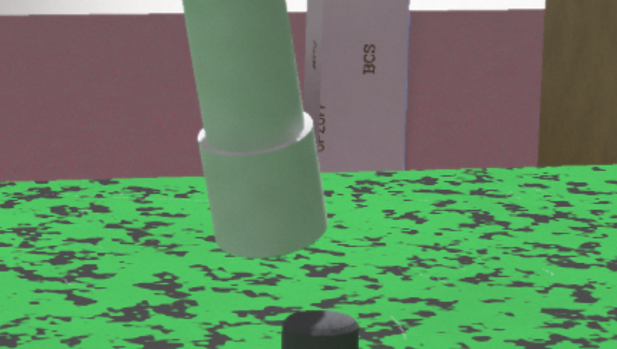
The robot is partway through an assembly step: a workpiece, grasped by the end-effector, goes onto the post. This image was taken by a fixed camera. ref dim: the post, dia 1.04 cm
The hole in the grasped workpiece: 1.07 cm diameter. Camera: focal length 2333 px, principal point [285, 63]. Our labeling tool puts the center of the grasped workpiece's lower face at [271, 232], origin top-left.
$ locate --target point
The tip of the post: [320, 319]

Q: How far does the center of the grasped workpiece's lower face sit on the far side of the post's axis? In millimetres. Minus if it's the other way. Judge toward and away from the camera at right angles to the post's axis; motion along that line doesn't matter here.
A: +7

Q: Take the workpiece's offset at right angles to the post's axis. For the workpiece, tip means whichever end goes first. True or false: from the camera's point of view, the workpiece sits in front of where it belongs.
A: False

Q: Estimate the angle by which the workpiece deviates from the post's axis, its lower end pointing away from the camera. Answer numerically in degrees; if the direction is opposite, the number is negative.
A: +12.4

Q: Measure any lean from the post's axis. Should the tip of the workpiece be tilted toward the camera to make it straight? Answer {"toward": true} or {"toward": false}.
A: {"toward": true}

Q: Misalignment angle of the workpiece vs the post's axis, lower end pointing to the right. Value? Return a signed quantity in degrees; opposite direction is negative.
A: +9.4

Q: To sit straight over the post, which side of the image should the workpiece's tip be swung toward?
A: Left

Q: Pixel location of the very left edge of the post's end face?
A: [287, 318]

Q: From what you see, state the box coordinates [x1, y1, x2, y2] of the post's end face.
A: [287, 309, 354, 329]

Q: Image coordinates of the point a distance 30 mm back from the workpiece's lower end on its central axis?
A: [238, 28]

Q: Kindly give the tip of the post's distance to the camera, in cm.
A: 31.4 cm

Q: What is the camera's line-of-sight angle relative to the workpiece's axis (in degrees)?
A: 63.8 degrees

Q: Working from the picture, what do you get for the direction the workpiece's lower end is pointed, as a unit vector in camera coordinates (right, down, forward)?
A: [0.14, 0.92, 0.38]

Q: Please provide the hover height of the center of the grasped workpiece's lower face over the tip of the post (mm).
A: 10 mm

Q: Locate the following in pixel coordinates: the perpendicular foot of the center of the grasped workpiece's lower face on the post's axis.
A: [322, 246]

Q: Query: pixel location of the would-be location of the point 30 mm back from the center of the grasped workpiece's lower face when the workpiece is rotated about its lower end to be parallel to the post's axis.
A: [277, 14]

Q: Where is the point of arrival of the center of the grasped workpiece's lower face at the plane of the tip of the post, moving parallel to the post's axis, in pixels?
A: [270, 304]
